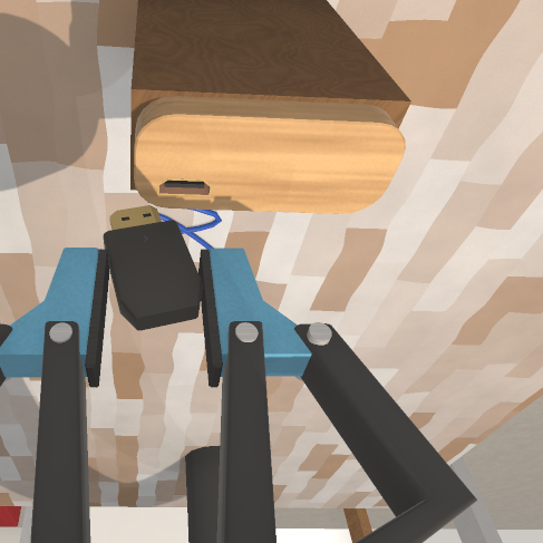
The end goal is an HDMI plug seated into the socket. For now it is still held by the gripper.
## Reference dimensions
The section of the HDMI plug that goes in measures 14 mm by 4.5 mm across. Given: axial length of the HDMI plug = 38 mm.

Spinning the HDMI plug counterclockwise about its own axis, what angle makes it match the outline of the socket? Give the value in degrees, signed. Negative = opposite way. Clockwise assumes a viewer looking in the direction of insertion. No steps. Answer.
-2
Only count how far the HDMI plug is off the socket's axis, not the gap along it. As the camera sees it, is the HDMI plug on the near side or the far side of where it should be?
the far side
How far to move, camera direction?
7.7 mm toward the camera.
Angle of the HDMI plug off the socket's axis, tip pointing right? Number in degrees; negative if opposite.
-14
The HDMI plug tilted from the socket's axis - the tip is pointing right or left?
left
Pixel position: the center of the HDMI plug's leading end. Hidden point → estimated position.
(133, 213)
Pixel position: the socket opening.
(184, 187)
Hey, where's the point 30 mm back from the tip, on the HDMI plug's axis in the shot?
(159, 292)
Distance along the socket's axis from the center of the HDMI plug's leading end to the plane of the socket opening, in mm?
1.8 mm
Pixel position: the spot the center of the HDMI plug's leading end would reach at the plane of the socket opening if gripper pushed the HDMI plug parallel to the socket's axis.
(133, 209)
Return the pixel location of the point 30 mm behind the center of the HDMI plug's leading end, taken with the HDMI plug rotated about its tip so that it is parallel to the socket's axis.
(129, 294)
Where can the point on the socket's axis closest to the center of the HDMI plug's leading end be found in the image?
(185, 191)
